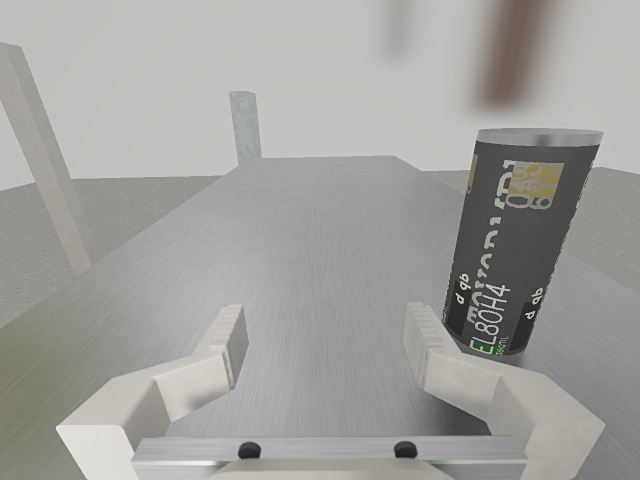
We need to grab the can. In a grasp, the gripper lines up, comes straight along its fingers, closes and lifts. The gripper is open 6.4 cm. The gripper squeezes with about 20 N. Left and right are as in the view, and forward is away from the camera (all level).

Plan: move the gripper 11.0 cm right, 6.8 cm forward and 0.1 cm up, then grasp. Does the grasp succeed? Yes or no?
Yes
